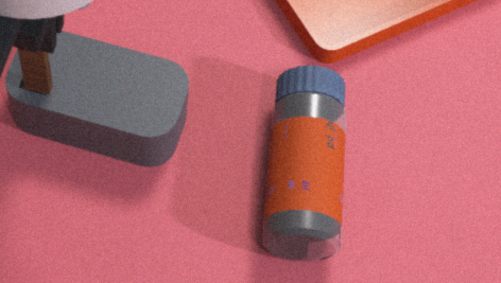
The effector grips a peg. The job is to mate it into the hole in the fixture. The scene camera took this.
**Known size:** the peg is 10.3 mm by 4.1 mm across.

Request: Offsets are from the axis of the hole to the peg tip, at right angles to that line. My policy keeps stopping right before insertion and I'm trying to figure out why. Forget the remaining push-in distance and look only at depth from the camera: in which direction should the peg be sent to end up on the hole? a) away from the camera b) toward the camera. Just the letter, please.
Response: a
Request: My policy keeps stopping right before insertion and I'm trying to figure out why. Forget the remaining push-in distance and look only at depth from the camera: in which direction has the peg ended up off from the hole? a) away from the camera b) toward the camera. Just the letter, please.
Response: b
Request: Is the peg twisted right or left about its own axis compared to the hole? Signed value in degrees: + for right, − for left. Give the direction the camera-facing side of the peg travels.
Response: 2.5
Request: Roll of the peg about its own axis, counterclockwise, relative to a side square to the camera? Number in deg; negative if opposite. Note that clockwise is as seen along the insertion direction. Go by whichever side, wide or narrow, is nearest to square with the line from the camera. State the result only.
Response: -25.7
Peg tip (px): [39, 87]
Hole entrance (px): [34, 86]
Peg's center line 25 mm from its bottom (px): [33, 52]
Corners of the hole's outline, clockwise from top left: [23, 76], [50, 84], [45, 95], [18, 87]
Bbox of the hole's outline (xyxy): [18, 76, 50, 95]
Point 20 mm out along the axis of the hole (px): [29, 58]
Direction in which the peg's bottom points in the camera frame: [-0.03, 0.47, 0.88]
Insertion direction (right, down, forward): [-0.03, 0.47, 0.88]
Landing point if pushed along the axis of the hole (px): [39, 89]
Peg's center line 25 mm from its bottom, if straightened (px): [33, 52]
